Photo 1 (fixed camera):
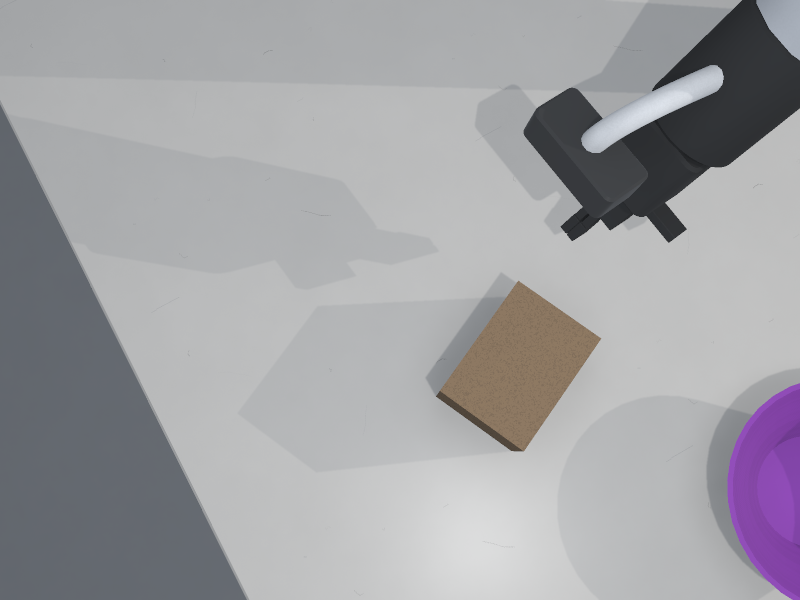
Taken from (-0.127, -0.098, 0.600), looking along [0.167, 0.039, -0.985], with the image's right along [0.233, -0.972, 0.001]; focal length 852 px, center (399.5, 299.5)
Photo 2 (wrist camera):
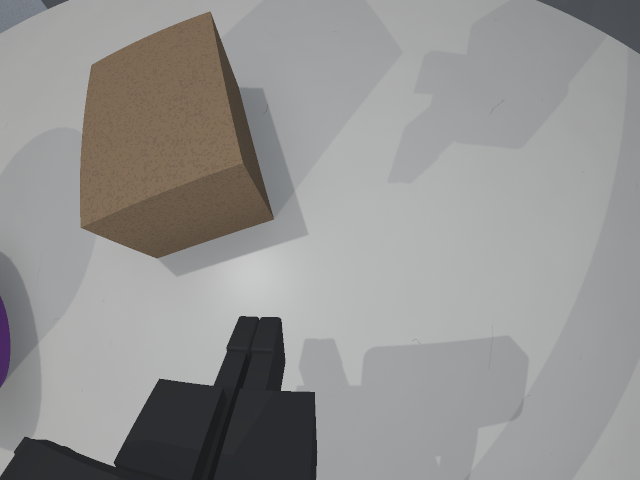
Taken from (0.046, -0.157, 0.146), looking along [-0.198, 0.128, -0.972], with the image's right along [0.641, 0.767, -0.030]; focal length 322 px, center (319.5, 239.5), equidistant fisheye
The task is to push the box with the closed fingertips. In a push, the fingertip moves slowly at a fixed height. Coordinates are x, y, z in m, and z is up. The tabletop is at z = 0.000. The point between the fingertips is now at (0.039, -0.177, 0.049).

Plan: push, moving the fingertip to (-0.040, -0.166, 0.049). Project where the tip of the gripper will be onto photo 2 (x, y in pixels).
(166, 146)

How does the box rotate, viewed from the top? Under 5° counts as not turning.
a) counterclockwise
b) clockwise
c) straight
c

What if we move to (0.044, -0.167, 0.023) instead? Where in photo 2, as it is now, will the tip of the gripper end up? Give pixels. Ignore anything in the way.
(306, 326)

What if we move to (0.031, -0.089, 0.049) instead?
(446, 152)

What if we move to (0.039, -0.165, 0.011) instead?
(303, 315)

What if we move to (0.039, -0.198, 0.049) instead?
(213, 379)

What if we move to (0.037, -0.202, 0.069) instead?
(173, 391)

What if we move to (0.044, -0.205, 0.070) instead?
(181, 420)
